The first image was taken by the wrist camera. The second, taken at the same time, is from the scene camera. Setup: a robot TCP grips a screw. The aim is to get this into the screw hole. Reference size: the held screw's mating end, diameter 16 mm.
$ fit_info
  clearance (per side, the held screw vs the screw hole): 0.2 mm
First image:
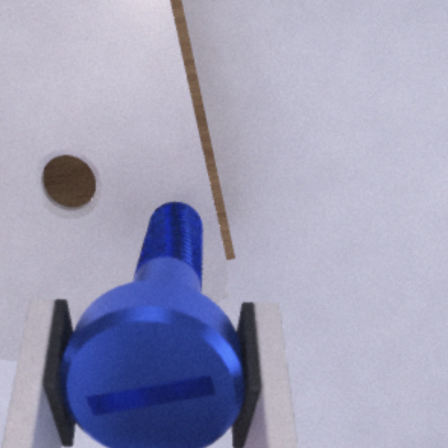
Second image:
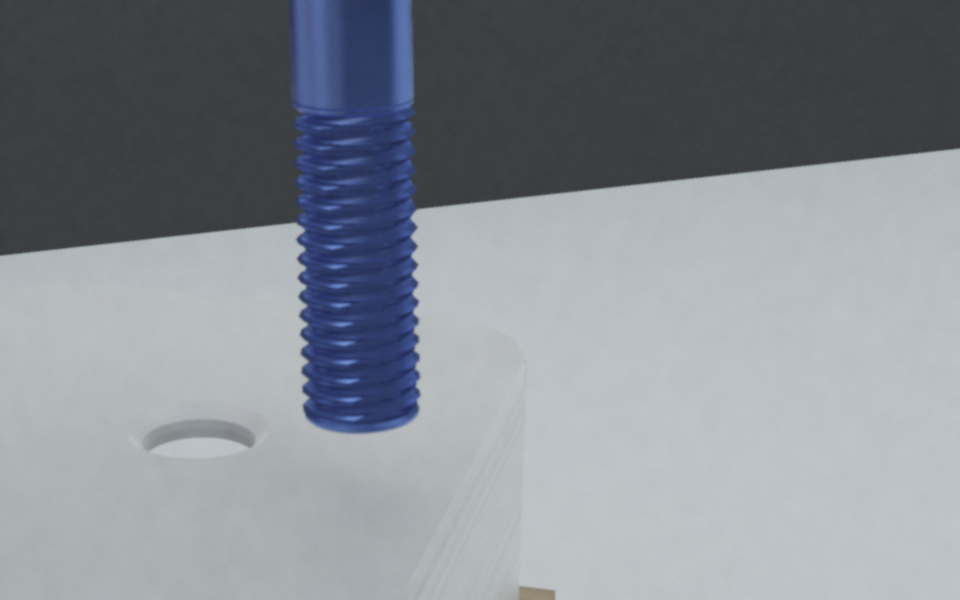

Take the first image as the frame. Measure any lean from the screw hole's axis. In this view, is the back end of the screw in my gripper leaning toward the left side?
Yes

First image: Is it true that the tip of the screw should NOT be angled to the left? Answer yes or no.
no

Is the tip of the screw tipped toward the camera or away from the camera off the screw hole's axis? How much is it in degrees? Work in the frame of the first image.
away, 1 degree

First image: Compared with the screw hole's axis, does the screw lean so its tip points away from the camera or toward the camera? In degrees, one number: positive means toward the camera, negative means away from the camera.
-1
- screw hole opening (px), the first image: (67, 185)
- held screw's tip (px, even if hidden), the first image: (175, 228)
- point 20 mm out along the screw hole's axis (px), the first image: (56, 208)
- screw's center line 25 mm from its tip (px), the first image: (170, 260)
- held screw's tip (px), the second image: (362, 415)
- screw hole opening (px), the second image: (198, 429)
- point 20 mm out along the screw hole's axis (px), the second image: (195, 299)
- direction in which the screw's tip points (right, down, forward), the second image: [0.01, 0.96, 0.29]
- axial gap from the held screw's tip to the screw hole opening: 12.3 mm
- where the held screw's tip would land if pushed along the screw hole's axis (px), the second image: (361, 498)
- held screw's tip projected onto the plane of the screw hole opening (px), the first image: (175, 213)
